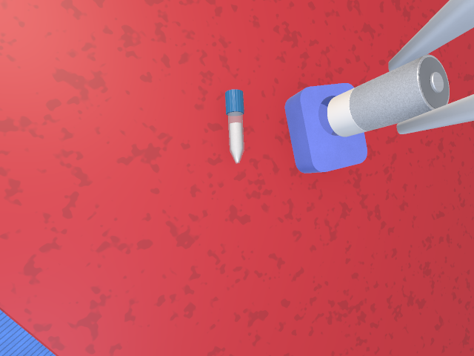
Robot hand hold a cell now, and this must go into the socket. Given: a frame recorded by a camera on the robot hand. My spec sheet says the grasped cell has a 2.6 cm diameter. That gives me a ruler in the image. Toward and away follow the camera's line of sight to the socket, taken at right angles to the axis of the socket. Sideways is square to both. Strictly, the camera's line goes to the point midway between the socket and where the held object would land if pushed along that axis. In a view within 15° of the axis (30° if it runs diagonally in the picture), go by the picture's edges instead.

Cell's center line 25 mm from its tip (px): (380, 102)
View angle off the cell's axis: 51.9 degrees
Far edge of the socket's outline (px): (350, 110)
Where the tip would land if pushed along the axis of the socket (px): (332, 119)
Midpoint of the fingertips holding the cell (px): (396, 97)
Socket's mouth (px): (335, 115)
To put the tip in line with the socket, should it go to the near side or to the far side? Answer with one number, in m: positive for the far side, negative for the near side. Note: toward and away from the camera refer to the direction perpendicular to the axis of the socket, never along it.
0.0032
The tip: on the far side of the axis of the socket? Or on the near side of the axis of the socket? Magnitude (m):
0.0032 m to the near side
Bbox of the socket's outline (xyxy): [318, 95, 351, 135]
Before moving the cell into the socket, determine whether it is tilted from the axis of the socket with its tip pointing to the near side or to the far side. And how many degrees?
7.6 degrees to the near side
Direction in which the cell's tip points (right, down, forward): [-0.44, 0.07, 0.90]
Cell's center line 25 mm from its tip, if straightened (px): (376, 104)
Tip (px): (341, 116)
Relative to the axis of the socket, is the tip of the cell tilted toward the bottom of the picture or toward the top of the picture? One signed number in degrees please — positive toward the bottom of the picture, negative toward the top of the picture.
0.0
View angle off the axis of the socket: 43.1 degrees
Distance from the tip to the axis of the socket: 0.0038 m
